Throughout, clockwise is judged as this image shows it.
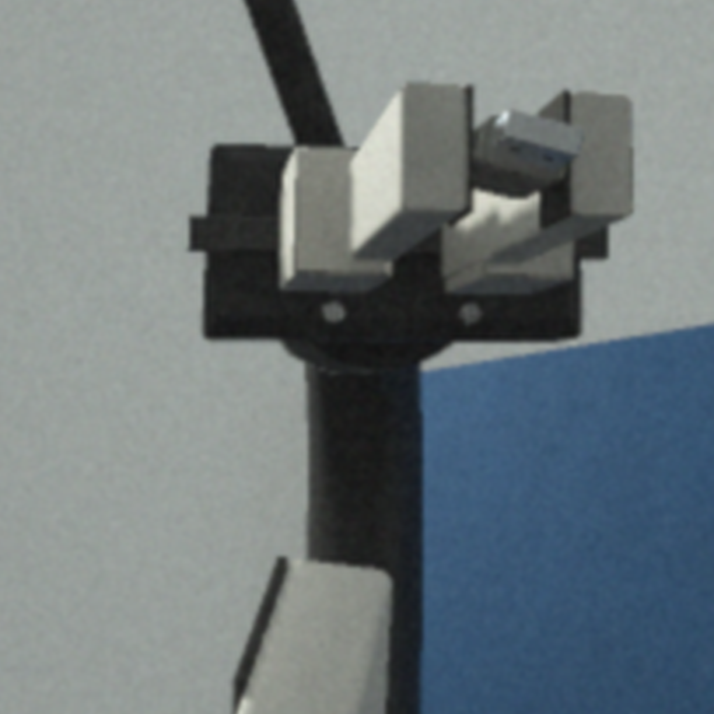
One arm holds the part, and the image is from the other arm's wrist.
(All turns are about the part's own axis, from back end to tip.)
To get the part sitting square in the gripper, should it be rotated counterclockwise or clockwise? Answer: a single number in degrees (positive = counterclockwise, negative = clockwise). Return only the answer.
+13
